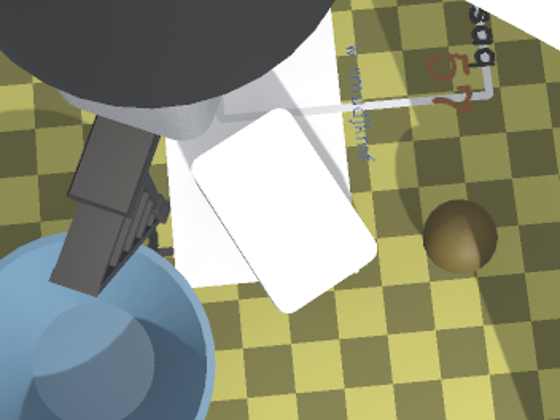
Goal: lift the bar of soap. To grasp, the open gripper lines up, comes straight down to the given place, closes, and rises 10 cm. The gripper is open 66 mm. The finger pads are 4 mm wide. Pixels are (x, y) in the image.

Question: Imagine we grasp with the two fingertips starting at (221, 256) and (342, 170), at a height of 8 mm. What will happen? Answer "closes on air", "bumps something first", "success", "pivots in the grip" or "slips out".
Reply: success
